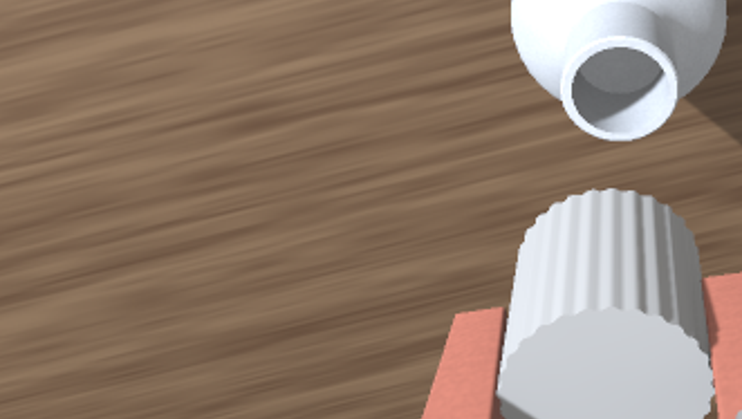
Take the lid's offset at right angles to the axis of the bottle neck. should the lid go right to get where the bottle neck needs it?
yes
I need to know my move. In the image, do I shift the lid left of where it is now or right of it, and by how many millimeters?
Right of it, 1.8 mm
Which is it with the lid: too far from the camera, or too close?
Too far from the camera, 8.1 mm.
